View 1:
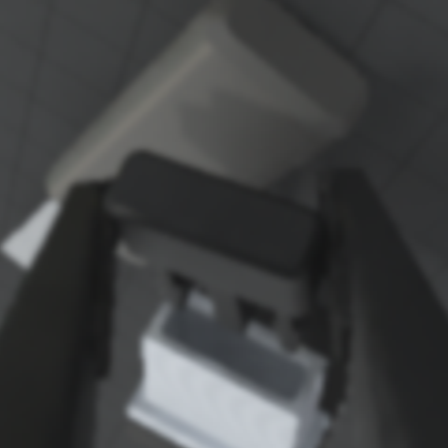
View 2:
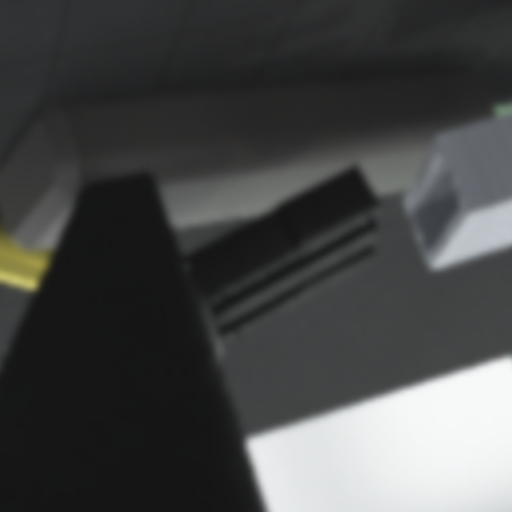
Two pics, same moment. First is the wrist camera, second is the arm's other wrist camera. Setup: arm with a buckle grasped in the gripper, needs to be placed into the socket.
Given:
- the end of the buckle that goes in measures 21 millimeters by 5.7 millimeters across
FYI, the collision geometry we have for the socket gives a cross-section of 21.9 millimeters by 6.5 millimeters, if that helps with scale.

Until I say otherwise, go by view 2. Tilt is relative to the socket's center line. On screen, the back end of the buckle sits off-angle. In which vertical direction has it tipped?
Down
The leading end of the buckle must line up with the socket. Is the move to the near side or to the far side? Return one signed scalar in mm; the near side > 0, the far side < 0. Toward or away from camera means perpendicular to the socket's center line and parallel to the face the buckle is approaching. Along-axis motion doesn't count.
1.0
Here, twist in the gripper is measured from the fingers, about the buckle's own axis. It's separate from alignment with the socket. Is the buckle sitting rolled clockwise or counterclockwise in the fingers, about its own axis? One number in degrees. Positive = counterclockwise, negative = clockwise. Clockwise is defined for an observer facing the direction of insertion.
-25
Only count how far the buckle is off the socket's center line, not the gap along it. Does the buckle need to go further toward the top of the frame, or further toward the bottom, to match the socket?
Further toward the bottom
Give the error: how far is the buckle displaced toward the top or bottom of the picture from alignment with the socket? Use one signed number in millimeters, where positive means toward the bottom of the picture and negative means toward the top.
-1.6 mm
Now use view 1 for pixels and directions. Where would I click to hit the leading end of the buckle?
x=239, y=311
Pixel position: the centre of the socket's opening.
x=235, y=348
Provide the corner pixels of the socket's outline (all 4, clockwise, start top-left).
x=180, y=294, x=314, y=363, x=293, y=405, x=156, y=332
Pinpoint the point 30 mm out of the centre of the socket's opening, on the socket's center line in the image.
x=244, y=241
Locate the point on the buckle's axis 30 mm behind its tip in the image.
x=217, y=229
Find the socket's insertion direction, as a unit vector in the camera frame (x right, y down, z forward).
[-0.08, 0.70, 0.71]
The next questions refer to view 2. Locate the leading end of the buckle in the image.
x=367, y=212
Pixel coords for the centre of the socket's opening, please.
x=433, y=207
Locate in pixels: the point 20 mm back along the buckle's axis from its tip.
x=215, y=295
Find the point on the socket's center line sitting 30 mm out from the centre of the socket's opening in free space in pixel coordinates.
x=186, y=284
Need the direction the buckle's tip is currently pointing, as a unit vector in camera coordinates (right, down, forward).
[0.88, -0.44, 0.18]
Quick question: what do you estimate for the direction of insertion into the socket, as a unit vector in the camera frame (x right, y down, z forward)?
[0.95, -0.27, 0.15]
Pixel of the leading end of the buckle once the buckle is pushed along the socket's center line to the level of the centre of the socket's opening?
x=426, y=194
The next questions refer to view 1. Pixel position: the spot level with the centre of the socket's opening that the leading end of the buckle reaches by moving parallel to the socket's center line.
x=237, y=335
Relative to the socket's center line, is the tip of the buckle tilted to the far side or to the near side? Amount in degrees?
Far side, 9°
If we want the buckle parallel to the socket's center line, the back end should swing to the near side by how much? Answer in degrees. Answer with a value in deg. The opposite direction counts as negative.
-9
